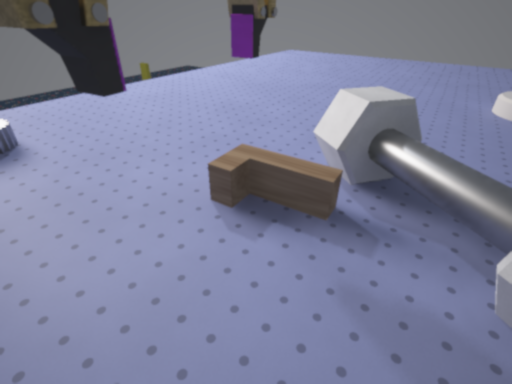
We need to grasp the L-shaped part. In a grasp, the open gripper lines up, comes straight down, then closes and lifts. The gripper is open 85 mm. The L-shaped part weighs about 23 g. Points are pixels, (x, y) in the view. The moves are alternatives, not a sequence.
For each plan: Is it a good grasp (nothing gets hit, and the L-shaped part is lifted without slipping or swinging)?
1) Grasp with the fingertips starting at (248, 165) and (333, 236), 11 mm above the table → No
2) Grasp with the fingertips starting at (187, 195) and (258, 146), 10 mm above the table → No
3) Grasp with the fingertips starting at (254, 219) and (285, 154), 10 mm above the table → Yes
